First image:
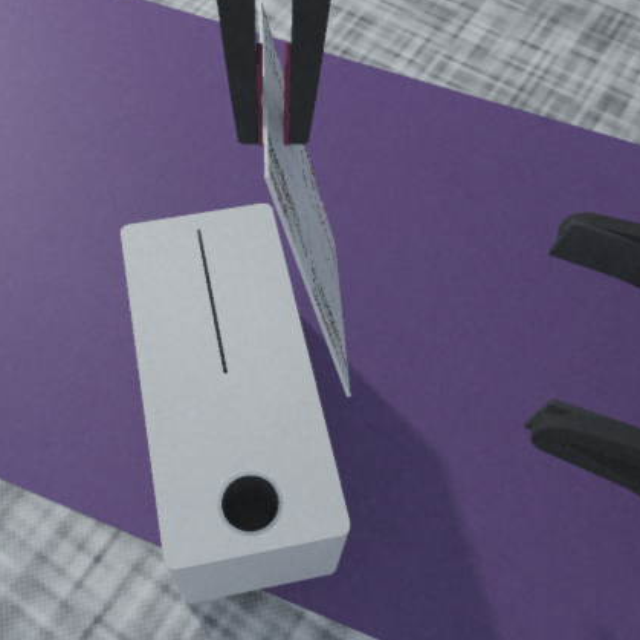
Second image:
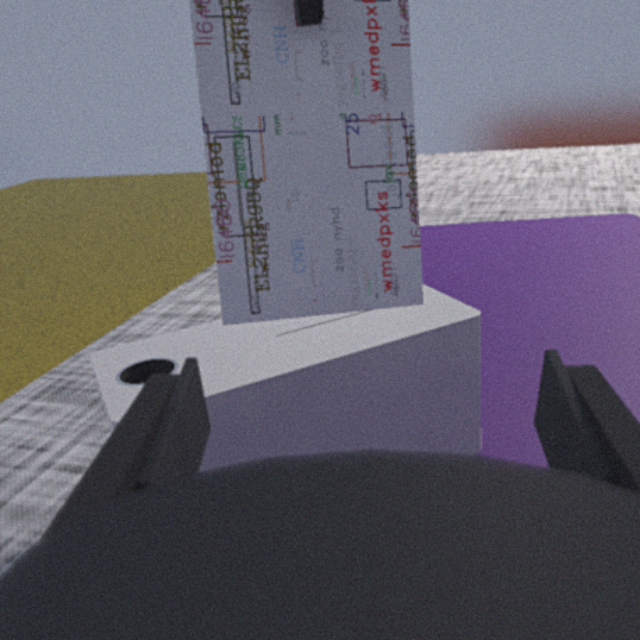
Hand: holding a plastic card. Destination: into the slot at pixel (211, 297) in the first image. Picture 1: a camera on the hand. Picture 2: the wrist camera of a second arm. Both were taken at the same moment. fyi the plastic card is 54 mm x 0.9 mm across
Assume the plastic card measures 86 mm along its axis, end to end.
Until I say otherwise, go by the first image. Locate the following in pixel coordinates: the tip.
(340, 315)
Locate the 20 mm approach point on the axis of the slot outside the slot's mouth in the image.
(206, 263)
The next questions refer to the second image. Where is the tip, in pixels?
(326, 314)
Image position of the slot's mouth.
(352, 314)
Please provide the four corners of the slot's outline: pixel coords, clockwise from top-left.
(278, 334), (419, 295), (421, 296), (279, 335)
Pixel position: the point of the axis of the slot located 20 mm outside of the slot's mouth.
(347, 256)
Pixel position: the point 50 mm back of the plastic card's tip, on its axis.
(311, 113)
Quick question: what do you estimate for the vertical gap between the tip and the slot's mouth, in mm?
17.8 mm
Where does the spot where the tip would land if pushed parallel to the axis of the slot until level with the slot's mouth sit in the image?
(333, 375)
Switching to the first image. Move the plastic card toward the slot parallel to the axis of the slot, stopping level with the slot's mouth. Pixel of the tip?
(336, 343)
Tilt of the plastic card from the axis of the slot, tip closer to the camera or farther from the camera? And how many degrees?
closer, 5°
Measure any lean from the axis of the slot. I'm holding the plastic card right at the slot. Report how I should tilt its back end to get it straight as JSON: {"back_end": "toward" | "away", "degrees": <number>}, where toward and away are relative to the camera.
{"back_end": "toward", "degrees": 5}
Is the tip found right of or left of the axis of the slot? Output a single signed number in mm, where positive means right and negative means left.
+39.4
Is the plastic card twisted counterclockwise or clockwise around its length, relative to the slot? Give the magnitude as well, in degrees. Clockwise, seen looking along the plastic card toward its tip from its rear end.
clockwise, 9°
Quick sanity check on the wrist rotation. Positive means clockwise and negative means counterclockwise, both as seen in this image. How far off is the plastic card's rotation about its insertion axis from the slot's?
9°
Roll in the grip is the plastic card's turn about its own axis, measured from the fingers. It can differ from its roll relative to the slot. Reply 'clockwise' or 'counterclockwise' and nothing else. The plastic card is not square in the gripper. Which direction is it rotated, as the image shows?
counterclockwise
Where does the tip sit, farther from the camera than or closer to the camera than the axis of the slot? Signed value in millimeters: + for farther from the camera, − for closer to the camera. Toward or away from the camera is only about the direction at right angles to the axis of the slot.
-16.4
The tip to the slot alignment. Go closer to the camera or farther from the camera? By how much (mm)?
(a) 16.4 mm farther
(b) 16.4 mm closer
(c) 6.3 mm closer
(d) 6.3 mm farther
a
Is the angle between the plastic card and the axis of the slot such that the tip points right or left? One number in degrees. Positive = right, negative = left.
+15
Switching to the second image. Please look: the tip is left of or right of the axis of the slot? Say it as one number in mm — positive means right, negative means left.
-7.4
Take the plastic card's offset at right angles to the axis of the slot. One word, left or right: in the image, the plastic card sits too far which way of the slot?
left
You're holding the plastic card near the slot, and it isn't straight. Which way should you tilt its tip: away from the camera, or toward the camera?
away
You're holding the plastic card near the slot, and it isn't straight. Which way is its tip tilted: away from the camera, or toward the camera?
toward
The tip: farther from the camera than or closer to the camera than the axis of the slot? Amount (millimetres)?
closer, 42.0 mm
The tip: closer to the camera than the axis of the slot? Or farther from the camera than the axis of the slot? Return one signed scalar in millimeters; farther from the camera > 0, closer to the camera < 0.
-42.0
